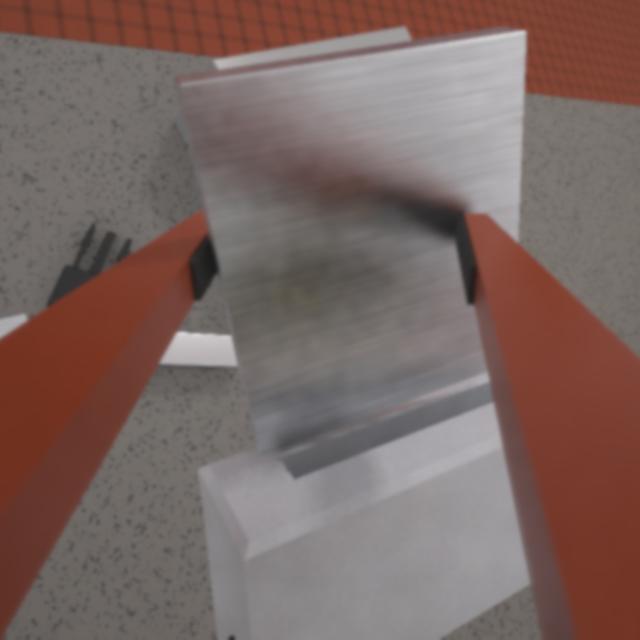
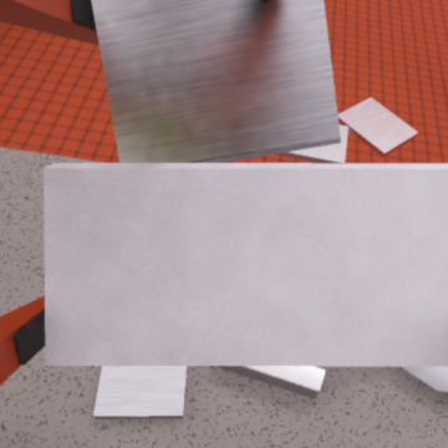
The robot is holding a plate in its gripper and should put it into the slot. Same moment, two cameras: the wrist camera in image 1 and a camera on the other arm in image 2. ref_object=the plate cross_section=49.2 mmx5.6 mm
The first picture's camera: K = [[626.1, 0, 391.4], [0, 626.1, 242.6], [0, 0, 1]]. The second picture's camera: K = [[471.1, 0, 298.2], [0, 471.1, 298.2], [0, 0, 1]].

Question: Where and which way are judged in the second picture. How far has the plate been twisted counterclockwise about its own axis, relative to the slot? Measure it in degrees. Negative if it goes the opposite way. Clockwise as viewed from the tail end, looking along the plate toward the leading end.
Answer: -7
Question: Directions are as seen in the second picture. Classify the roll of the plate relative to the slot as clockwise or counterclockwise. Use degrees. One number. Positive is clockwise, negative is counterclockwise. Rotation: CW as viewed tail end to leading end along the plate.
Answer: +7
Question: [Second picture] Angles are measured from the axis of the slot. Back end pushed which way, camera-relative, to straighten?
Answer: Away from the camera.
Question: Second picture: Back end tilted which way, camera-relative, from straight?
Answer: Toward the camera.
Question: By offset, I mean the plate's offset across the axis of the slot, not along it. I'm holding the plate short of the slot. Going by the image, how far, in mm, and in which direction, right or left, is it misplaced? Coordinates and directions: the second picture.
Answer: 3.3 mm, left
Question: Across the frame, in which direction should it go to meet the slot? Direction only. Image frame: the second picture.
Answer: right
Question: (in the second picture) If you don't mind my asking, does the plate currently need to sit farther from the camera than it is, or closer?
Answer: closer
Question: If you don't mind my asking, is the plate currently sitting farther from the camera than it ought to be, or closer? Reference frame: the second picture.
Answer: farther
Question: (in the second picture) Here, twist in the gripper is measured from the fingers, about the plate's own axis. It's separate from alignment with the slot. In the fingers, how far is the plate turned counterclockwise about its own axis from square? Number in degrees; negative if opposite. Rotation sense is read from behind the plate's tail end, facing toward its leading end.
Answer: +26
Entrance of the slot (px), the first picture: (413, 418)
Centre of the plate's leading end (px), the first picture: (390, 397)
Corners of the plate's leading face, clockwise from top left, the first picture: (252, 434), (497, 347), (513, 363), (261, 457)
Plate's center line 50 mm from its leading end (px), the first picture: (368, 129)
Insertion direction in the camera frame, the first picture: [-0.01, 0.94, 0.33]
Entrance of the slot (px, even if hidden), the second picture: (246, 177)
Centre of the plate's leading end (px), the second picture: (230, 159)
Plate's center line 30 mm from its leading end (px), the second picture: (209, 17)
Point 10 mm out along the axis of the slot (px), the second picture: (246, 131)
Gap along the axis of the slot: 4.7 mm
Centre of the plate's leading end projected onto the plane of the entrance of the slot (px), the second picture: (230, 180)
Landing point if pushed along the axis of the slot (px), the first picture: (390, 419)
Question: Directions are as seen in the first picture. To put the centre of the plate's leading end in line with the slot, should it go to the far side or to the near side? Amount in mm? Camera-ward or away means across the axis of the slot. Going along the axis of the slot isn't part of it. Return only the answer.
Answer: Far side, 0.2 mm
